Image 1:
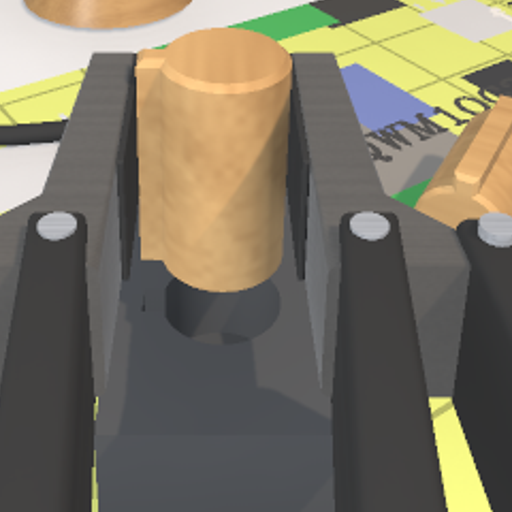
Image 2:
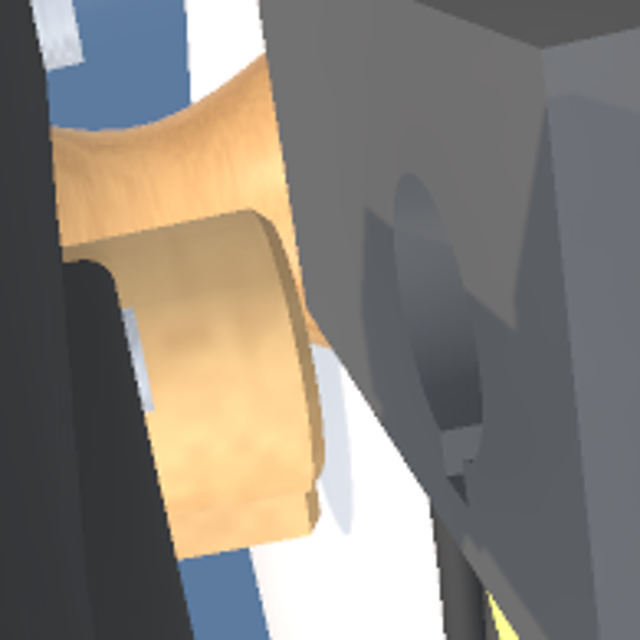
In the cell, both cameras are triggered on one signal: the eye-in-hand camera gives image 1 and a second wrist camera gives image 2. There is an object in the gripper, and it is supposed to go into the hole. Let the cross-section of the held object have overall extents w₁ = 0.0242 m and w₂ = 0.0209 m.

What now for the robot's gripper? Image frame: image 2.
It's lined up and straight, so push it straight in.
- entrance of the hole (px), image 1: (221, 300)
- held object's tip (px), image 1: (221, 254)
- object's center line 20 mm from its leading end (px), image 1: (223, 157)
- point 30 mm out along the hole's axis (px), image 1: (222, 157)
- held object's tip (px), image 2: (292, 346)
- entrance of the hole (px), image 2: (434, 317)
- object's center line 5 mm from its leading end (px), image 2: (223, 360)
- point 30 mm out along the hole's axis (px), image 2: (22, 400)
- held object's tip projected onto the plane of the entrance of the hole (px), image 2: (434, 318)
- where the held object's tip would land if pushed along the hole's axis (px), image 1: (221, 300)
